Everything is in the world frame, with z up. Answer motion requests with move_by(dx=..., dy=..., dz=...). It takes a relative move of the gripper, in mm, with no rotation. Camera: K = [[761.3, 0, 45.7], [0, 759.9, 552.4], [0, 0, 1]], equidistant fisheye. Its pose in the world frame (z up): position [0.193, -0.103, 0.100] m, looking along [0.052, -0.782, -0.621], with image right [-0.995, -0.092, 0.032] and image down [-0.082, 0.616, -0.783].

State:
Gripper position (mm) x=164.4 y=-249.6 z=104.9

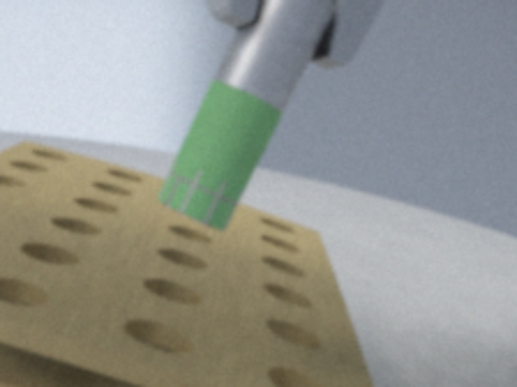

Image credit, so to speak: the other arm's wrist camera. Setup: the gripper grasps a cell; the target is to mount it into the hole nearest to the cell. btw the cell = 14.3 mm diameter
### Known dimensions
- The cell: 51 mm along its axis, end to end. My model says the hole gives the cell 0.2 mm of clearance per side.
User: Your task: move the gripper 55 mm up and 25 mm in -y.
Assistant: move_by(dx=0.0, dy=-25.0, dz=55.0)
